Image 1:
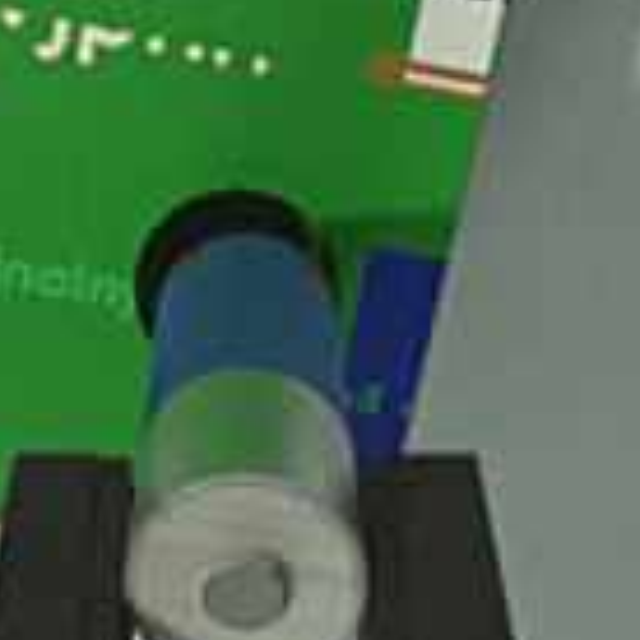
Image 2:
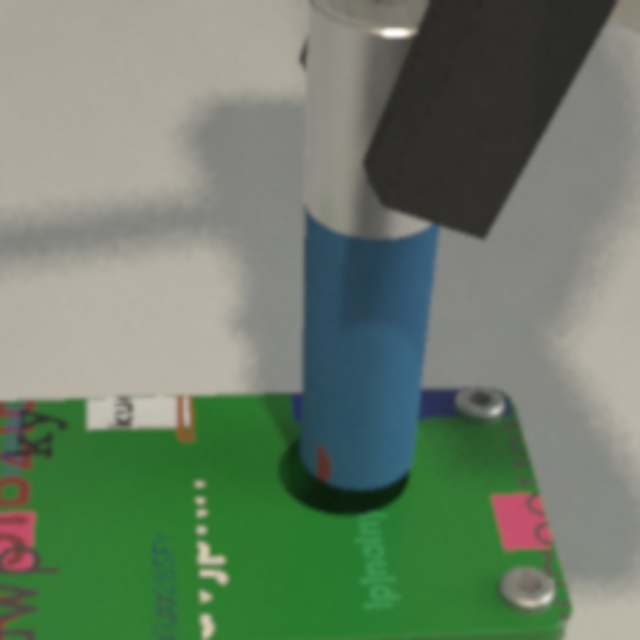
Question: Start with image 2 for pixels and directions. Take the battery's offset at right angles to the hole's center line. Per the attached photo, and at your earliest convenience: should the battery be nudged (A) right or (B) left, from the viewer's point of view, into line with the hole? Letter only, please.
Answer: B
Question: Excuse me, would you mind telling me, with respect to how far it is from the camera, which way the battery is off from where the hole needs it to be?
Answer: Too far from the camera
